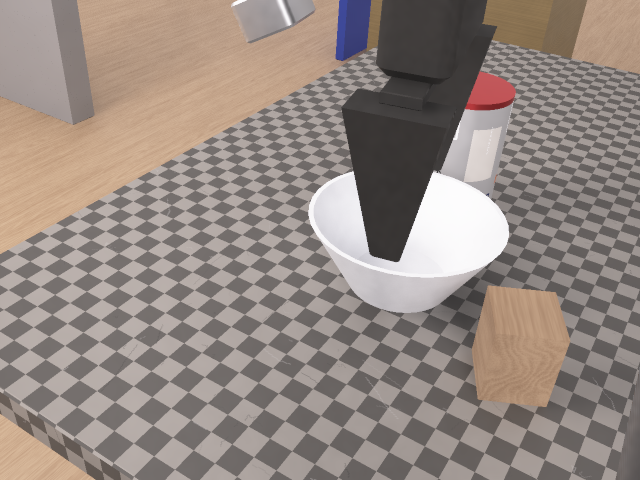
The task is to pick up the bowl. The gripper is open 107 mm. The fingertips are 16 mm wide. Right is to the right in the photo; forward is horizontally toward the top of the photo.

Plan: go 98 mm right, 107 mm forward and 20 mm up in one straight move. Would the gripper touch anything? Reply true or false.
false
